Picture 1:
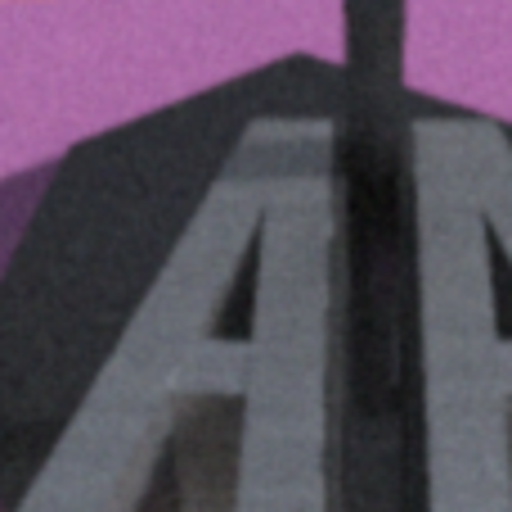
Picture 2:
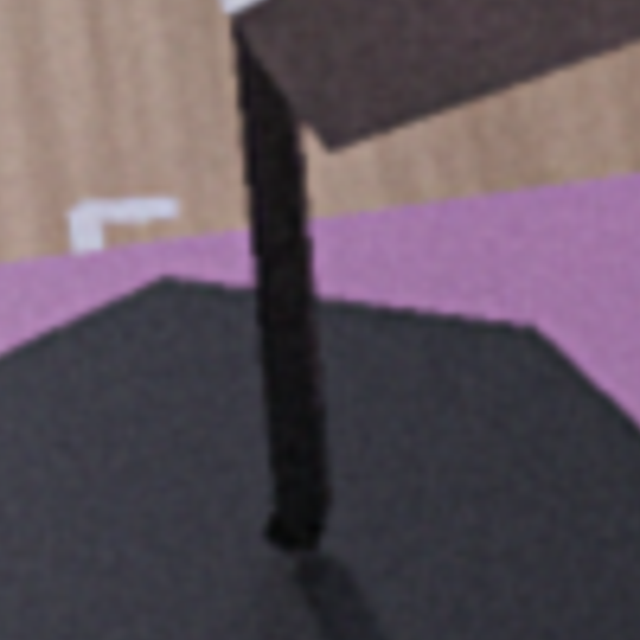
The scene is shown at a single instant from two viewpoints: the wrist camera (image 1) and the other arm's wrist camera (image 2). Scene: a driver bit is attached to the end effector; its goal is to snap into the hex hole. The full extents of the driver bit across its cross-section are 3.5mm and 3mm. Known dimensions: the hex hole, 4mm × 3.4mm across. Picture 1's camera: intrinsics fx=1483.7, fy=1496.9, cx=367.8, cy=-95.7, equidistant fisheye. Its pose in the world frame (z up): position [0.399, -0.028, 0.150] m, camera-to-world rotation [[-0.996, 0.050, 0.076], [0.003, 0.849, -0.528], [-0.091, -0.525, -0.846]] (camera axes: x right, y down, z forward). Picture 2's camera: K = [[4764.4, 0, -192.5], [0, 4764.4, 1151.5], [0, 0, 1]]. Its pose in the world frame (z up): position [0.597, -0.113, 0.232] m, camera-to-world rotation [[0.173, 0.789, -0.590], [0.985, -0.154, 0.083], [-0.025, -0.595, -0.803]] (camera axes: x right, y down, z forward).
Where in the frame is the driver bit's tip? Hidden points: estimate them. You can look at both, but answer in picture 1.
(371, 400)

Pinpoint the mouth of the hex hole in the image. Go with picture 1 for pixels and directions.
(378, 400)

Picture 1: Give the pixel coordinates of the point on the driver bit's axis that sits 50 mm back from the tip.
(373, 84)

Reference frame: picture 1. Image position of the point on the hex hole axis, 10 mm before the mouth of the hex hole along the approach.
(367, 371)

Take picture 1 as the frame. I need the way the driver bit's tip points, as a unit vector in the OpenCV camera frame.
[0.00, 0.61, 0.79]

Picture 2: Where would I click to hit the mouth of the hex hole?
(293, 530)

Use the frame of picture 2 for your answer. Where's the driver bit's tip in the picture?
(303, 512)

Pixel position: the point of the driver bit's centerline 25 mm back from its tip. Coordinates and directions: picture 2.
(274, 167)

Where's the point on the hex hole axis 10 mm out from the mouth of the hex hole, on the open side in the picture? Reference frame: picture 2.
(303, 407)

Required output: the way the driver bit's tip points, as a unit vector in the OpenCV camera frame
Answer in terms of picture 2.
[0.14, 0.65, 0.75]

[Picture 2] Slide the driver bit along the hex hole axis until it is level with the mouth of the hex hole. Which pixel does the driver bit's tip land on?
(301, 534)

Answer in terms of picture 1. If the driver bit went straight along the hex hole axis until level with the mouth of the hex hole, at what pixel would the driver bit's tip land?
(373, 404)

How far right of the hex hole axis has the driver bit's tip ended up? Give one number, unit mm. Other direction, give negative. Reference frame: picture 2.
0.5

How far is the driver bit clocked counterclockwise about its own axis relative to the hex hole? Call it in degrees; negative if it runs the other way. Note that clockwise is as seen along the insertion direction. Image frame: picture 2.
0

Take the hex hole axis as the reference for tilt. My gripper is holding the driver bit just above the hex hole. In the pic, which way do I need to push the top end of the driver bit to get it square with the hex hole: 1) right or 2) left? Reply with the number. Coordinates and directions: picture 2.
1

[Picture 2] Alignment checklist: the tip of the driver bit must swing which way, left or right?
left
